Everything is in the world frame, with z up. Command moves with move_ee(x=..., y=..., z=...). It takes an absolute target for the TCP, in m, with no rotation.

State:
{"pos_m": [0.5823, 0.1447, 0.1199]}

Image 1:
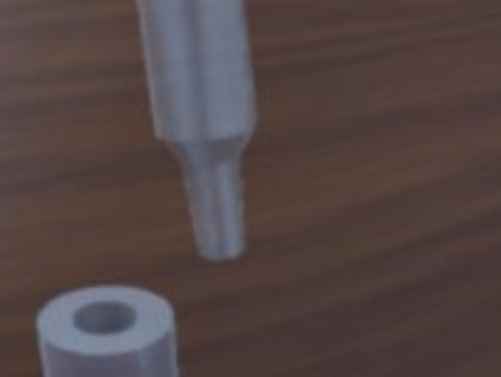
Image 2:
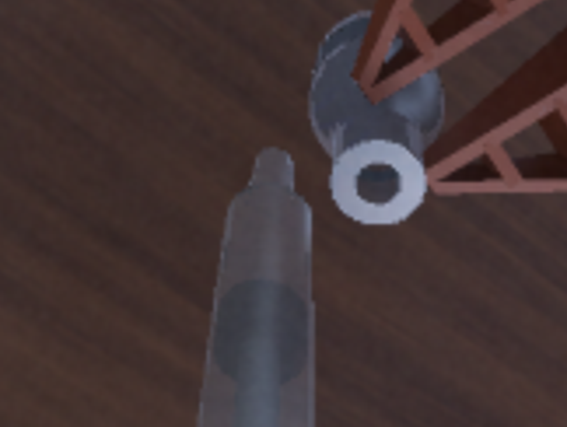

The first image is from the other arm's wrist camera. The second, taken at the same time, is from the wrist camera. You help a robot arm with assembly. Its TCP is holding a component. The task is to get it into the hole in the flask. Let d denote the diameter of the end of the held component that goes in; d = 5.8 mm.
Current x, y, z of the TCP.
[0.5823, 0.1447, 0.1199]
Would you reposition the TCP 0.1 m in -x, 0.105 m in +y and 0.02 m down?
move_ee(x=0.4823, y=0.2497, z=0.0999)
